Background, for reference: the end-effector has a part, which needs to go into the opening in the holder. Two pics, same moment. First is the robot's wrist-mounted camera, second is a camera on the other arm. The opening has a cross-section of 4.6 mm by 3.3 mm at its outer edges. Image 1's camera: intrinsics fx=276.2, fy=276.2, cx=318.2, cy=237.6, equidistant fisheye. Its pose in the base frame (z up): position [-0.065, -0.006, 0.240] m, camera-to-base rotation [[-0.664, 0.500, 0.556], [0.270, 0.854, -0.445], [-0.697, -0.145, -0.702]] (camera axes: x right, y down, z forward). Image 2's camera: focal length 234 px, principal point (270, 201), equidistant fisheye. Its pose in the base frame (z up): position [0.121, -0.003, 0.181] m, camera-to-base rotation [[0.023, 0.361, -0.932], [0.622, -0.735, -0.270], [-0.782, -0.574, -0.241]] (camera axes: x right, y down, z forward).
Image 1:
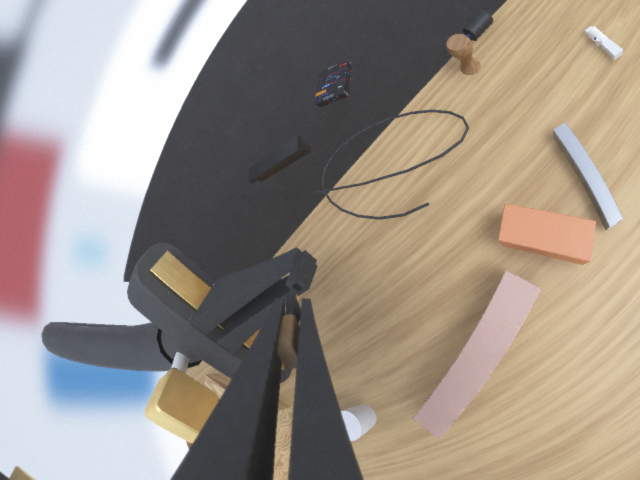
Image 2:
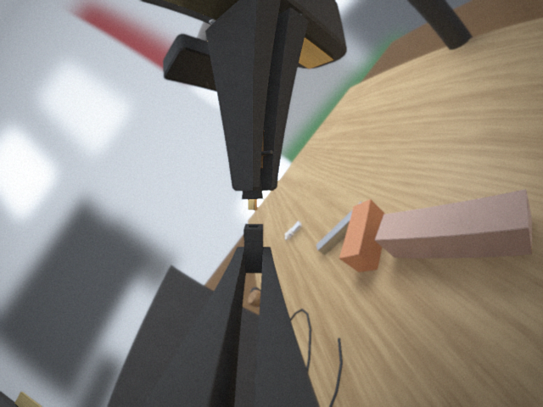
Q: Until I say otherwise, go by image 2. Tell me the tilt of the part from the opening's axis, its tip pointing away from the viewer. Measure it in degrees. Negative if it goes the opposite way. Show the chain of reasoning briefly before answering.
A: If it were straight, the part would be seen about 73° from end-on
It's seen about 87° from end-on
Its back end leans 87 - 73 = 14° away from the viewer, so its tip points toward the viewer
=> -14
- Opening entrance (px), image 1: (297, 287)
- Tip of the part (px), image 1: (294, 297)
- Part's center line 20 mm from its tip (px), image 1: (291, 325)
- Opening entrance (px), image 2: (253, 226)
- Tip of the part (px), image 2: (252, 210)
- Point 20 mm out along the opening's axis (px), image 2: (252, 183)
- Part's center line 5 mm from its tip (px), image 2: (252, 199)
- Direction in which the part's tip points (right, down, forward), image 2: [0.01, 1.00, 0.02]
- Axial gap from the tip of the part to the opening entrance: 7.4 mm
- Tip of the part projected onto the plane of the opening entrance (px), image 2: (253, 225)
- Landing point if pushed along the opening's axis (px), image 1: (298, 286)
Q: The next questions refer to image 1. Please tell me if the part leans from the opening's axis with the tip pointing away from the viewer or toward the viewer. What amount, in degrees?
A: 12° away
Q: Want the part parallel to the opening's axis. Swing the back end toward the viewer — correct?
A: No
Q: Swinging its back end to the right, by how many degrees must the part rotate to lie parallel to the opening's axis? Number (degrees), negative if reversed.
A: -6
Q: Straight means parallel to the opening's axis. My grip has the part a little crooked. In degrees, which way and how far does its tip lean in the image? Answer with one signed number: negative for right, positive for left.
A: 6°
